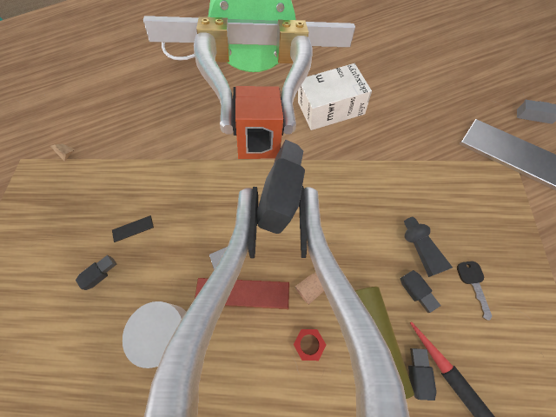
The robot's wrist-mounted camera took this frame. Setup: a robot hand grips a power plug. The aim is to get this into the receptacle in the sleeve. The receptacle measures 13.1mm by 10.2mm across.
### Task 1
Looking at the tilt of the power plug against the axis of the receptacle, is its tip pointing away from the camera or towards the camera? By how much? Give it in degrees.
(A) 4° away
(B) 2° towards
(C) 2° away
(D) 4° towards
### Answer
C
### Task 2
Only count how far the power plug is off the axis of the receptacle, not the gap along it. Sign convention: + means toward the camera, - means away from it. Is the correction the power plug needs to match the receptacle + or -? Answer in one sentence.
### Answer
The correction is +.
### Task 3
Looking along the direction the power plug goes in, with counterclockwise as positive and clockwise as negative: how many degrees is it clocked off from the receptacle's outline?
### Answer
-17°
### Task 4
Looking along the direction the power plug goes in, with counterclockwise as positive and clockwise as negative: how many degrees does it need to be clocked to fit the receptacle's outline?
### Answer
17°
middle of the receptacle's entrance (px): (259, 140)
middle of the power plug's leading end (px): (290, 152)
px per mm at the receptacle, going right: 2.3
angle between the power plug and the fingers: 10°
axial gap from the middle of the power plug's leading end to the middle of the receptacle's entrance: 1.7 mm
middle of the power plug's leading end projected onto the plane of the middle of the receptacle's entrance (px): (289, 150)
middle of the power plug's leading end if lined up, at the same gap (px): (259, 143)
